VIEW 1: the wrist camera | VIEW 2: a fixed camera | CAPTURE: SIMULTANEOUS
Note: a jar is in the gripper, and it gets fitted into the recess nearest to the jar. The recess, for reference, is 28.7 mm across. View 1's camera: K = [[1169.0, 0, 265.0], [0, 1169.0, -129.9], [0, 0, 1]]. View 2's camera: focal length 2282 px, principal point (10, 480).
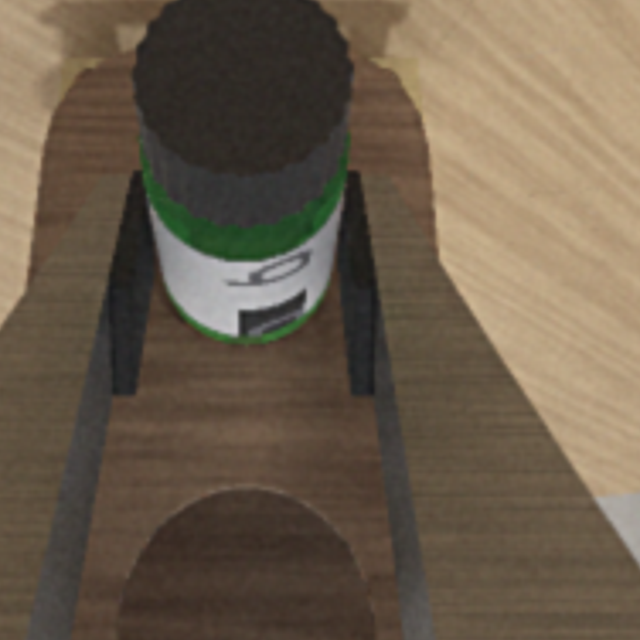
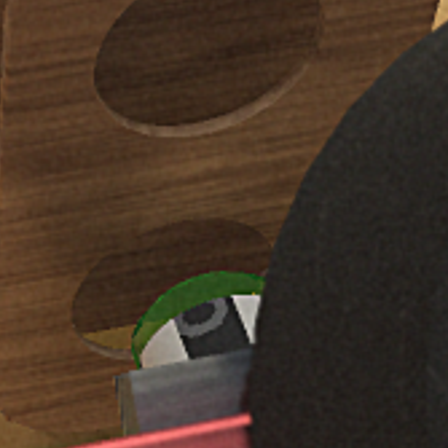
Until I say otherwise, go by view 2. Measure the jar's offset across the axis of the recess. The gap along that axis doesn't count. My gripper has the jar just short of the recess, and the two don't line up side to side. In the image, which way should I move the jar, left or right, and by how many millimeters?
Left, 2.4 mm
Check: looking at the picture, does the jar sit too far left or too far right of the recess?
Too far right
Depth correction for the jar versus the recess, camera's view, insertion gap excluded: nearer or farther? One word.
farther
